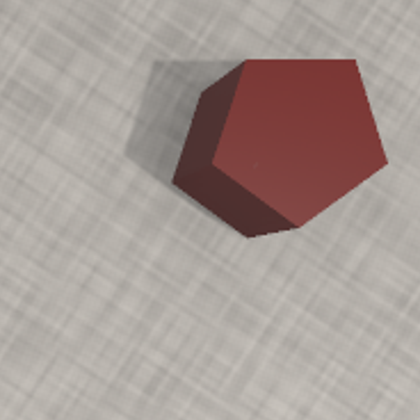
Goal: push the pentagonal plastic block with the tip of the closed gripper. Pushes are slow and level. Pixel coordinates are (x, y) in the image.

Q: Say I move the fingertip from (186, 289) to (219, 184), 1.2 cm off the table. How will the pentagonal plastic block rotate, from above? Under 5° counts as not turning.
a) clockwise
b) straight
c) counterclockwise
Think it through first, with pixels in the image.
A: In the image, it goes mostly up.
The center of mass is at (272, 147). Projected to the push's height, it's at (263, 151).
The push's line passes left of the center of mass.
Pushing up, left of the center of mass, turns it clockwise.
Answer: a
